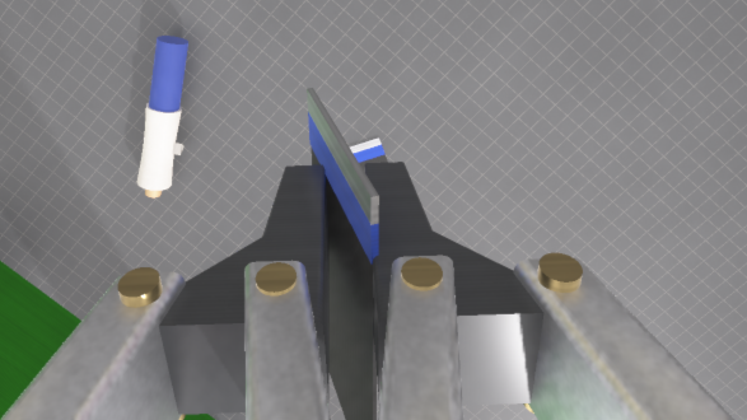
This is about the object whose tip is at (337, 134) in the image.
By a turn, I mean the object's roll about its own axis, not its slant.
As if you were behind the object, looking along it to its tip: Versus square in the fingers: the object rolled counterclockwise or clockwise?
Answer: clockwise
